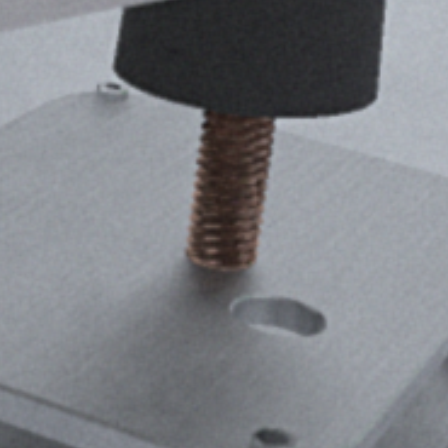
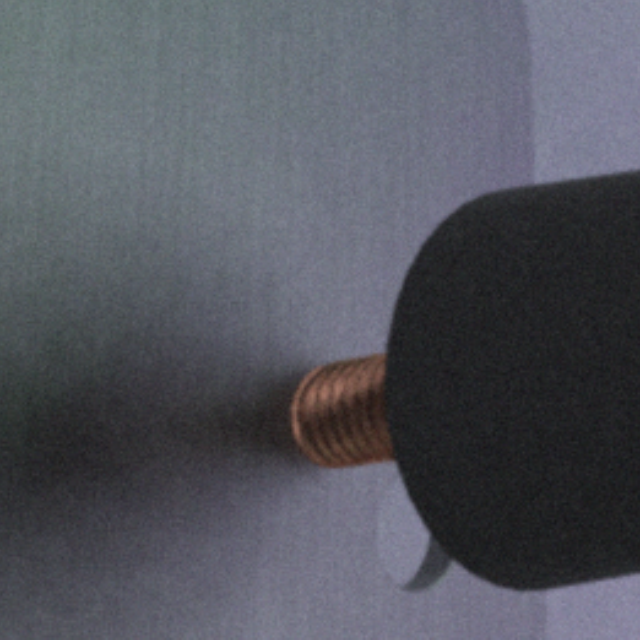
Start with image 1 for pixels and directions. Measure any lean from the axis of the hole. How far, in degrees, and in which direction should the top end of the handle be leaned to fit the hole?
3° to the right

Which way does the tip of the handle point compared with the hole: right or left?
Right

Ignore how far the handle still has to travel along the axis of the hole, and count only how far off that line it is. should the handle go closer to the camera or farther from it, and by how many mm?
closer to the camera, 11 mm

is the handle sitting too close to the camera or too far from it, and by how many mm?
too far from the camera, 11 mm

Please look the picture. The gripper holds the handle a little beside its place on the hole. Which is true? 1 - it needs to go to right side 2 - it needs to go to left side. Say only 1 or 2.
1

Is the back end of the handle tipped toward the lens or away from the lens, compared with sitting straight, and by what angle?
Away from the lens, 2°
